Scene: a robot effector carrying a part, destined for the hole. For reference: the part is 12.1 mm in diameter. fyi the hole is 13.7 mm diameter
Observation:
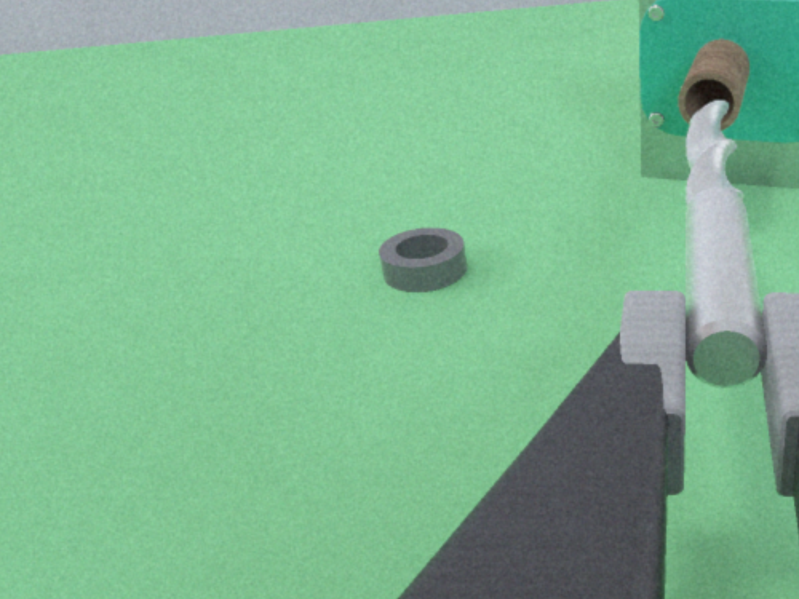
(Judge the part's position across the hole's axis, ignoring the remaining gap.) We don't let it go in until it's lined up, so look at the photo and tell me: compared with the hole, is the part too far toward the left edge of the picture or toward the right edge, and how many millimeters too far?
Toward the right edge, 1 mm

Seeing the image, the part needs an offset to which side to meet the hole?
The left

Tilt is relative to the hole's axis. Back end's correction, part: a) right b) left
b

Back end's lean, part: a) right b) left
a

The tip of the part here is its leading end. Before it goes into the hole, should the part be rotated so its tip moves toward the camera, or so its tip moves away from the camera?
It should be rotated so its tip moves toward the camera.

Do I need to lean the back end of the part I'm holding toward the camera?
No.

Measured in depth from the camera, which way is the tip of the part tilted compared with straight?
Away from the camera
